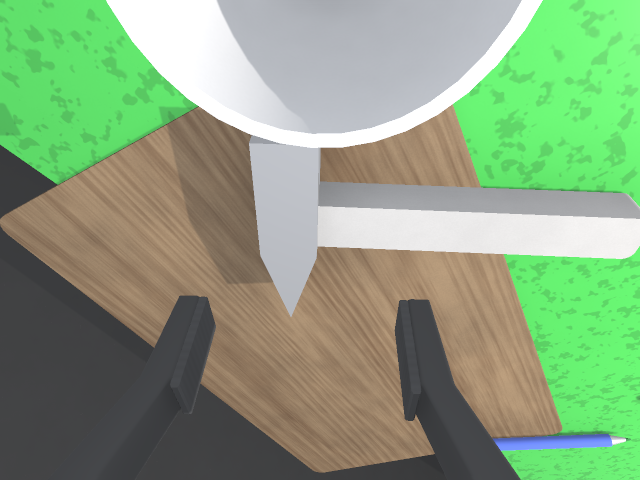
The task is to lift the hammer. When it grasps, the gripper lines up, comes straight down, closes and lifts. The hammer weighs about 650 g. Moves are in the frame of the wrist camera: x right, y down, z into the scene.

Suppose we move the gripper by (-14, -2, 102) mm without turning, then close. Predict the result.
The fingers miss it, and close on air.

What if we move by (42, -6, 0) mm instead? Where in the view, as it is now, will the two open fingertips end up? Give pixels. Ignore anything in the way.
(355, 290) and (542, 293)

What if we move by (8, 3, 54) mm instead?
(263, 297) and (391, 299)
